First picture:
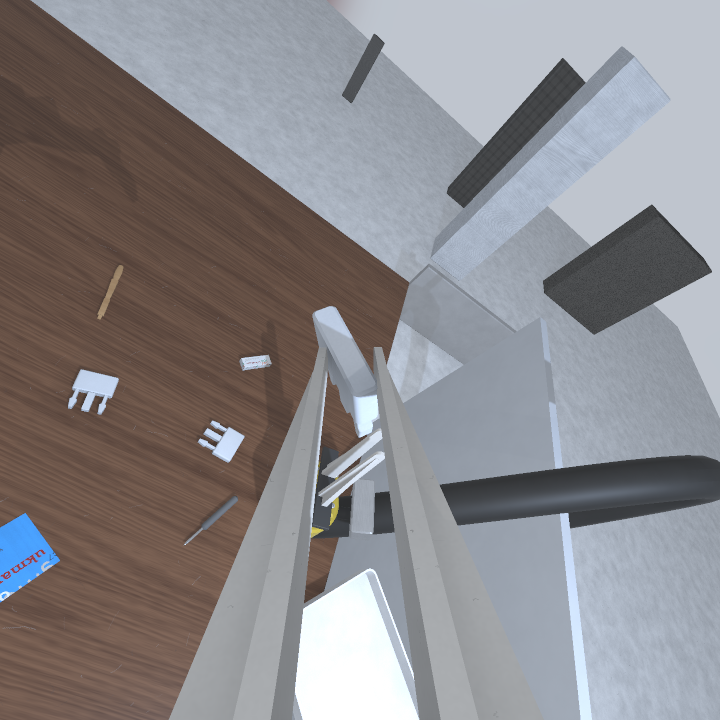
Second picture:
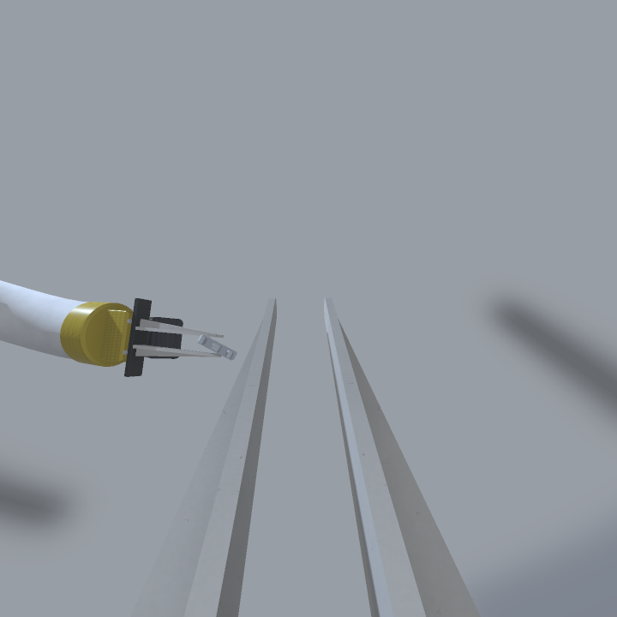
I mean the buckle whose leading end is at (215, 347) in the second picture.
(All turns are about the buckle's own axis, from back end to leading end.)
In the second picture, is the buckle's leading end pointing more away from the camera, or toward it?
toward

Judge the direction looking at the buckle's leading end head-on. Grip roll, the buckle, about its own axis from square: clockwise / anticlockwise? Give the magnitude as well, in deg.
23° clockwise

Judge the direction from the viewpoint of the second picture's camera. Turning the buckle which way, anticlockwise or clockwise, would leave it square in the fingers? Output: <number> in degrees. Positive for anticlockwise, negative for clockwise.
23

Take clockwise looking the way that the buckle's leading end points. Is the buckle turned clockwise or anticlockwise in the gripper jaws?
anticlockwise

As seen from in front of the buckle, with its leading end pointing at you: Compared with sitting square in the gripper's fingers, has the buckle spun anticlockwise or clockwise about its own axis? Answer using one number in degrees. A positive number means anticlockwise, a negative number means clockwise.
-23
